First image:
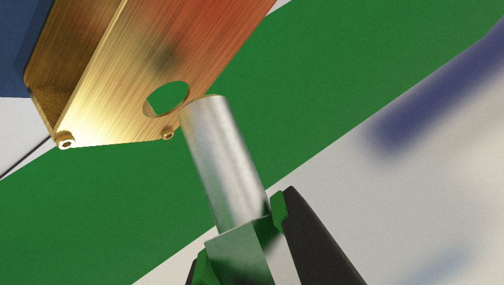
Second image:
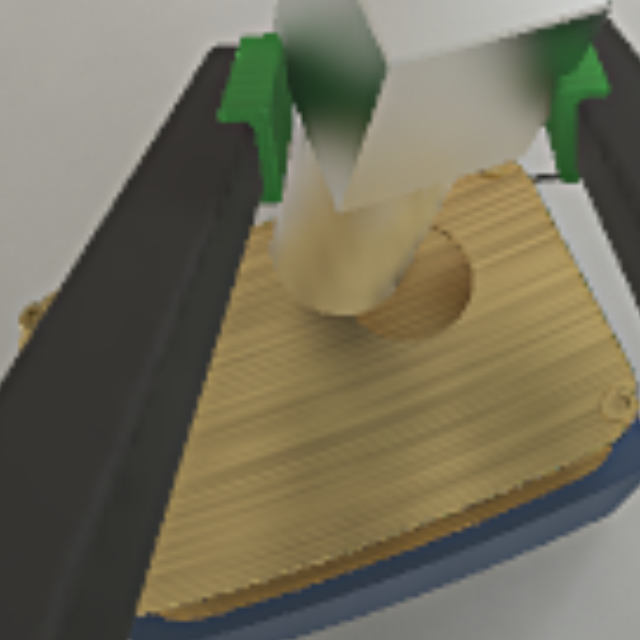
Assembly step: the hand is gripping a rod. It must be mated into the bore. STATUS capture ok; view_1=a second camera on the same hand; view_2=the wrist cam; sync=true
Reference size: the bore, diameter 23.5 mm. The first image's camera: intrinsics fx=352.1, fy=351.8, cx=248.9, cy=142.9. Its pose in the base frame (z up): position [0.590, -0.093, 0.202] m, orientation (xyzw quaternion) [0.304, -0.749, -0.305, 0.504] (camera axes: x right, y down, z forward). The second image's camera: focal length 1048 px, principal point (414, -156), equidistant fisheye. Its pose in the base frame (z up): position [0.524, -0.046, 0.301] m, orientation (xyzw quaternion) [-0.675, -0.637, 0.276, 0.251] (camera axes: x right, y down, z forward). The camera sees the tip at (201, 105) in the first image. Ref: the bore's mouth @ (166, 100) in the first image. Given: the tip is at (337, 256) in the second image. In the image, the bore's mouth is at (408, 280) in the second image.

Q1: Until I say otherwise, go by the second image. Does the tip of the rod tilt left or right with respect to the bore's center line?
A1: left
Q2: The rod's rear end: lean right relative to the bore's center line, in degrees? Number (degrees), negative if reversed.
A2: 14
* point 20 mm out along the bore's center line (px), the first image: (190, 134)
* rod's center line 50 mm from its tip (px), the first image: (244, 216)
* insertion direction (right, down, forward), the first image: [-0.57, -0.76, 0.31]
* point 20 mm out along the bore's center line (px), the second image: (401, 239)
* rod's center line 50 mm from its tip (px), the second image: (390, 114)
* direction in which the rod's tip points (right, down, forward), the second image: [-0.20, 0.69, 0.69]
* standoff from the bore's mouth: 13 mm
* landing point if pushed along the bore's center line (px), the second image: (345, 282)
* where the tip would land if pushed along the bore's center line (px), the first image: (185, 83)
